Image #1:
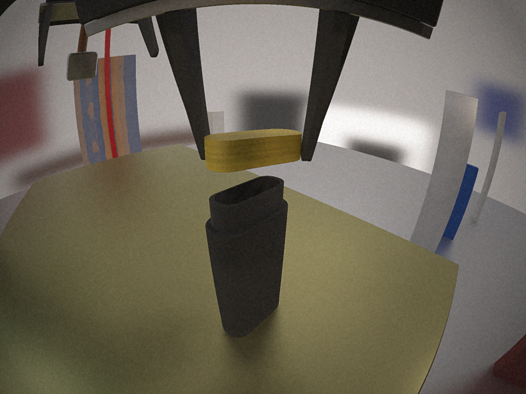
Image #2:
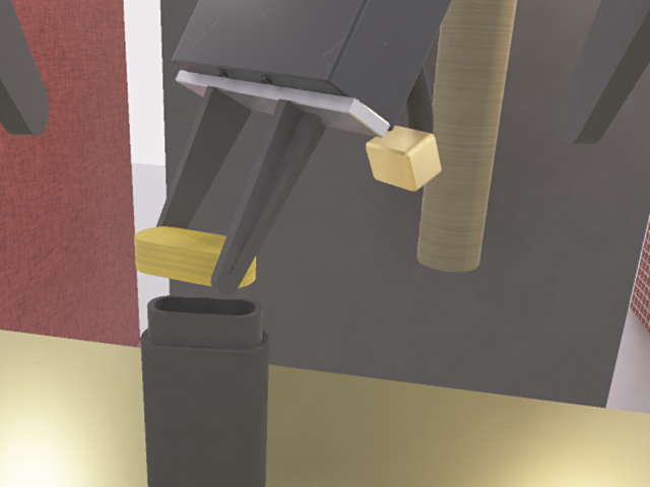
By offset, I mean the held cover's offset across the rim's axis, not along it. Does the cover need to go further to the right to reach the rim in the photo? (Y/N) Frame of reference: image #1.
N
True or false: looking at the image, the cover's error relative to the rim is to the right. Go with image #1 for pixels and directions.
True
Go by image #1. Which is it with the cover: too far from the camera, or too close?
Too far from the camera, 3 mm.
